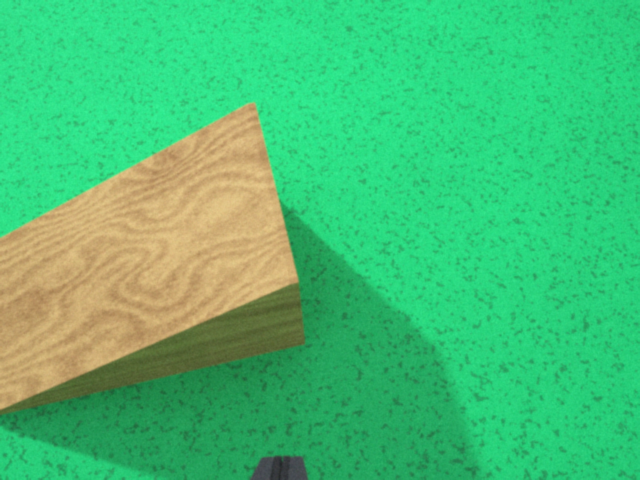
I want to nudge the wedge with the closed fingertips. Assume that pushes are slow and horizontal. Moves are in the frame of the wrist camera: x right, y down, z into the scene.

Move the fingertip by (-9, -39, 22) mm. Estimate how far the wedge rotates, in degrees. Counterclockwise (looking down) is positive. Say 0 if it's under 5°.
7

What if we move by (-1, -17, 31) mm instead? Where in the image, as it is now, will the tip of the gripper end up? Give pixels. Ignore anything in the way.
(284, 362)

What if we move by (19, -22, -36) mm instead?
(380, 410)

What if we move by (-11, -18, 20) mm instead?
(243, 365)
